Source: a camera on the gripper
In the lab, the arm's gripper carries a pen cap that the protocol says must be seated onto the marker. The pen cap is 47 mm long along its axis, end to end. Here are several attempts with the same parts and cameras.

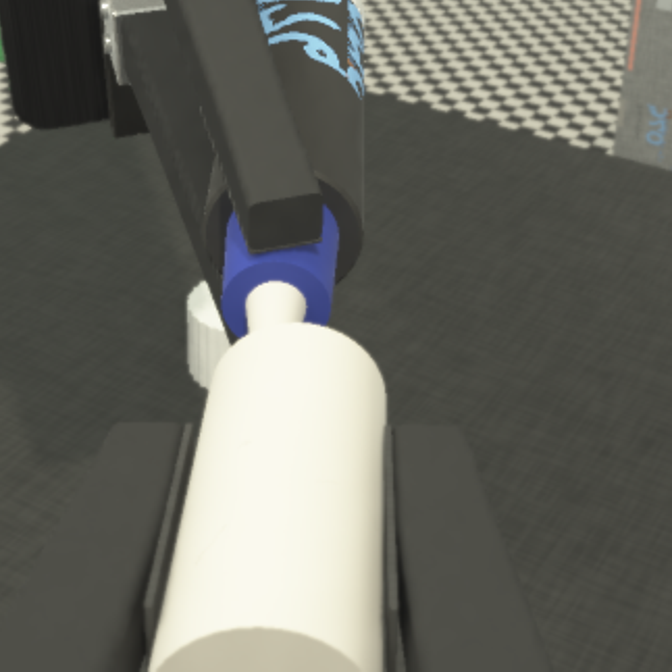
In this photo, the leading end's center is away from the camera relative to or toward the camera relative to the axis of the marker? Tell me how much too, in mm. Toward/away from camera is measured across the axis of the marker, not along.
Toward, 3.3 mm

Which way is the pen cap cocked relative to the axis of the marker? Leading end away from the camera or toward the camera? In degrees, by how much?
Away, 6 degrees

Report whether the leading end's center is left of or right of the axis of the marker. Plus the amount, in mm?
Right, 3.5 mm
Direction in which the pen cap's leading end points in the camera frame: [0.01, -0.42, 0.91]

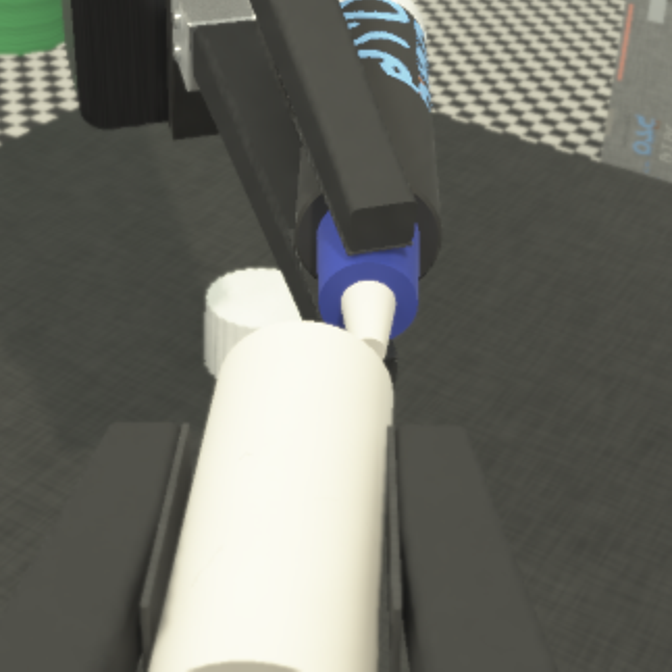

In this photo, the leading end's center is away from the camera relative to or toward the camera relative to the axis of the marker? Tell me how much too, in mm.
Toward, 13.4 mm

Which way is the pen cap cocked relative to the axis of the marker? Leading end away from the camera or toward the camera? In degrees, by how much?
Away, 1 degree

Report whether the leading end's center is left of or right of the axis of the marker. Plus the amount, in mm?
Left, 7.5 mm
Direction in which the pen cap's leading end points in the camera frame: [0.04, -0.48, 0.87]

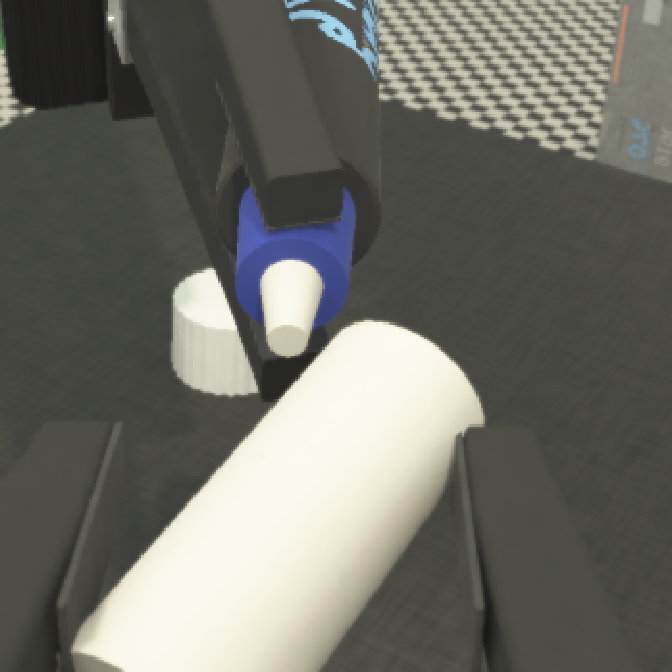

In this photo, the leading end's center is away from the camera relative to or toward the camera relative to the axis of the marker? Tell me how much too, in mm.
Away, 0.4 mm

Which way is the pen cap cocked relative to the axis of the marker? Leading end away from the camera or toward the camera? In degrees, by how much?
Toward, 9 degrees

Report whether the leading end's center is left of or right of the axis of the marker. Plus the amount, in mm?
Right, 13.5 mm
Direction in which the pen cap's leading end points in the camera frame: [0.51, -0.53, 0.68]

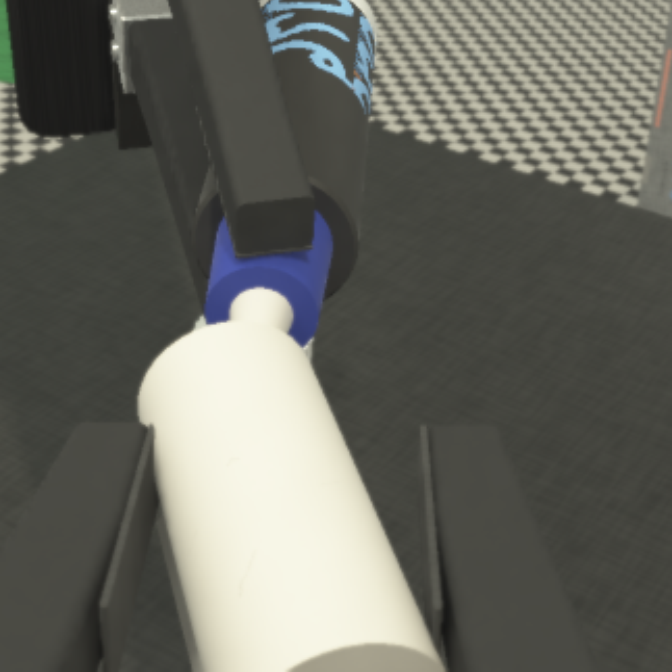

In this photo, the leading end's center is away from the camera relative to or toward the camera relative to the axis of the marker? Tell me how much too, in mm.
Away, 0.6 mm

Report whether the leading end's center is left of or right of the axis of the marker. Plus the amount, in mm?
Left, 2.3 mm
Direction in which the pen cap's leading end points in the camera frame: [-0.30, -0.47, 0.83]

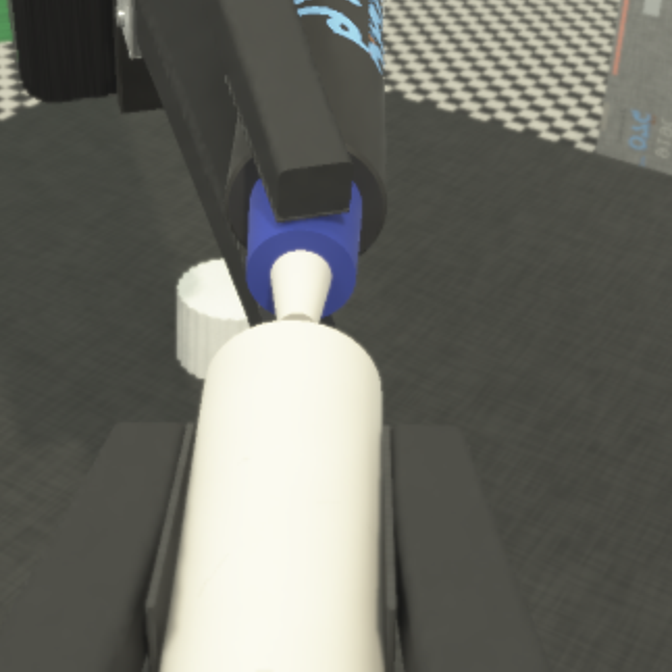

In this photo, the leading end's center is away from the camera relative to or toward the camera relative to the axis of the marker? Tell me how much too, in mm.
0.0 mm

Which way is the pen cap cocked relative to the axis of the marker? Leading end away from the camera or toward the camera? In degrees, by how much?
0 degrees

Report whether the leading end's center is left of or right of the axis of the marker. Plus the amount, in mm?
0.0 mm
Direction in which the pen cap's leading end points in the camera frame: [-0.01, -0.50, 0.86]
